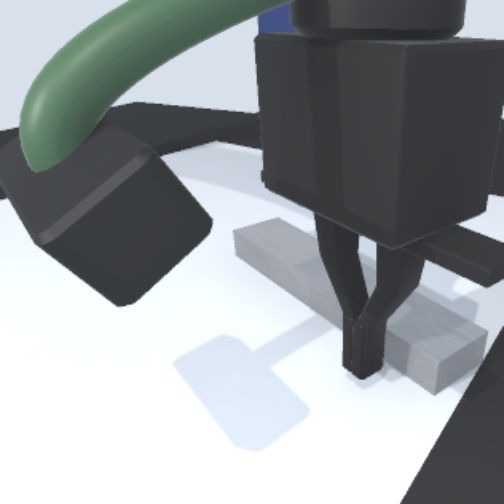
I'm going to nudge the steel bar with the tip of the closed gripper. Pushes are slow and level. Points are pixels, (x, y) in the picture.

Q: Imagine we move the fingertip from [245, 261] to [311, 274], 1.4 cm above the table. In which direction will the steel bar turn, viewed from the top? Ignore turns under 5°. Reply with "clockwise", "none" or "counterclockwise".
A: clockwise
